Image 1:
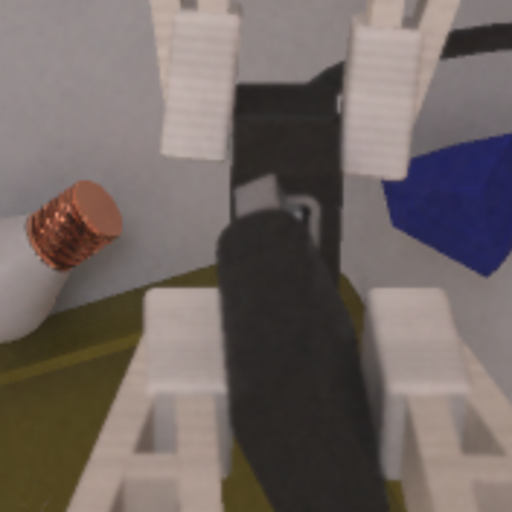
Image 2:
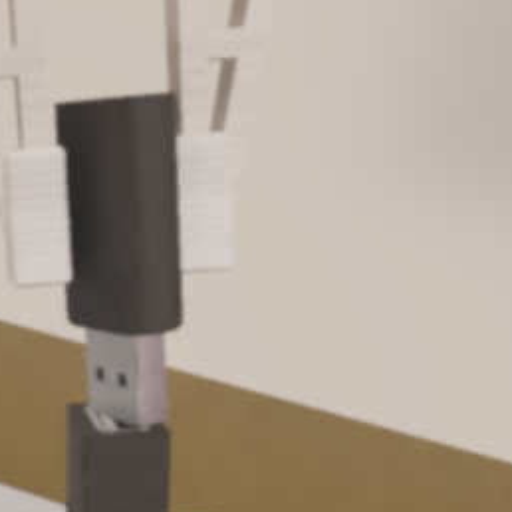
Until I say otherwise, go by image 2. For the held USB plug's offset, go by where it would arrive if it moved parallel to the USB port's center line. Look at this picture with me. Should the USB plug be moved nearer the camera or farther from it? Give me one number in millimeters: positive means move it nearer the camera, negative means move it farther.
-4 mm

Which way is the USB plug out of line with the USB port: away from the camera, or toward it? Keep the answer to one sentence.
It is out of line toward the camera.

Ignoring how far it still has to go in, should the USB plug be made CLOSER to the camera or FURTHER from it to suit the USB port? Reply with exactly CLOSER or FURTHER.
FURTHER

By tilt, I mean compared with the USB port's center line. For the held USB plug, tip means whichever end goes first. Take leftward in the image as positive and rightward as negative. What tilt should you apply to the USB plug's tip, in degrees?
4°

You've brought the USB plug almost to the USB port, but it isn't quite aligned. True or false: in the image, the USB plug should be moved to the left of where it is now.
True
